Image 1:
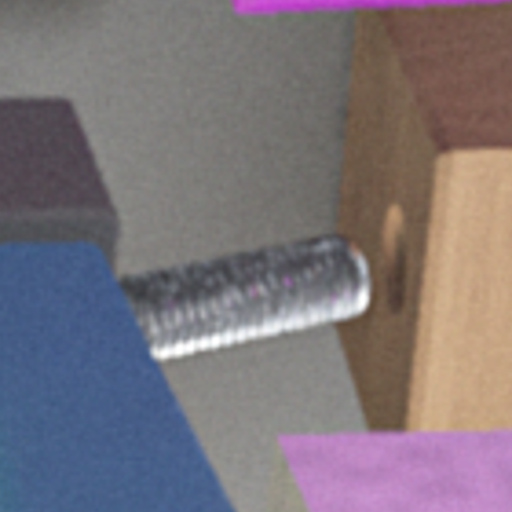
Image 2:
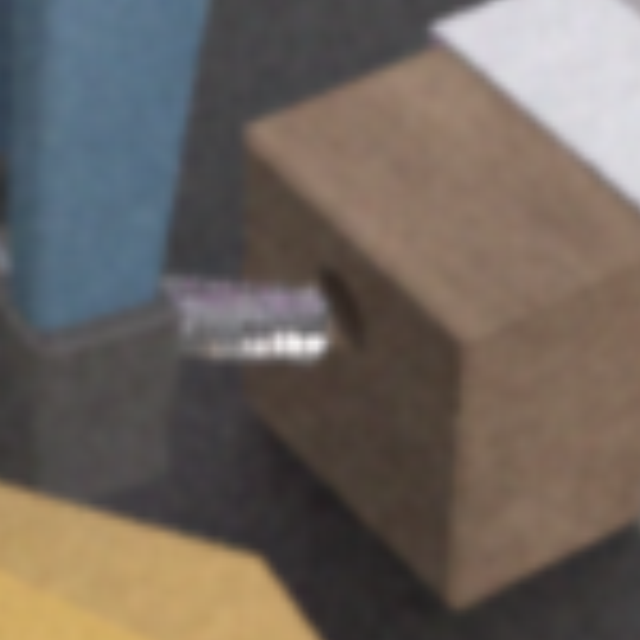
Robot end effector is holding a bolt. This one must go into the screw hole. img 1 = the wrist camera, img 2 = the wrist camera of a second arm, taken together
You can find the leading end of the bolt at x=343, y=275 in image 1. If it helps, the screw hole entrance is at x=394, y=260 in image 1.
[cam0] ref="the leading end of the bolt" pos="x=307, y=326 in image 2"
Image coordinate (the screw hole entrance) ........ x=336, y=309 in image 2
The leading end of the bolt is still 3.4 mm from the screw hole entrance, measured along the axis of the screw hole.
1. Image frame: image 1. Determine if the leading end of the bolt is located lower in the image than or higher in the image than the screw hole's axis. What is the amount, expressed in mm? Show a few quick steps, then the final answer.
Tip at x=343, y=275, screw hole at x=394, y=260
Gap along the axis ≈ 3.4 mm
Pushed straight in, it lands at x=395, y=273
Its miss has a component of 13.6 px toward the bottom of the picture
Scale that way ≈ 14.62 px/mm
Offset = 13.6 / 14.62 = 0.9 mm
Answer: lower, 0.9 mm

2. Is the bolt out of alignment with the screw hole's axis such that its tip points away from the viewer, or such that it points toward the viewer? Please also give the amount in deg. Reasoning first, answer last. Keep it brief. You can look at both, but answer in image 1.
If it were straight, the bolt would be seen about 80° from end-on
It's seen about 54° from end-on
Its rear end leans 80 - 54 = 26° toward the viewer, so its tip points away from the viewer
Answer: away, 26 degrees

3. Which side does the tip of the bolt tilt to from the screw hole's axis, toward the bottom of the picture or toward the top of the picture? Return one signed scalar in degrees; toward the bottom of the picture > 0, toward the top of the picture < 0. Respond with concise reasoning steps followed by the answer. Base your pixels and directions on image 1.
Tip at x=343, y=275
10 mm back along its center line: x=219, y=300
If it were straight, that would be at x=193, y=279
The difference has a component of 21.3 px toward the bottom of the picture
At about 14.64 px/mm, that's 21.3 / 14.64 = 1.5 mm
Its rear end leans asin(1.5 / 10) = 9° that way, so its tip points toward the top of the picture
Answer: -9
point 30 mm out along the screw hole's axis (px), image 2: x=9, y=456
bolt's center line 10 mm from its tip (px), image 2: x=205, y=318
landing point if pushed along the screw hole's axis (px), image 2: x=342, y=310
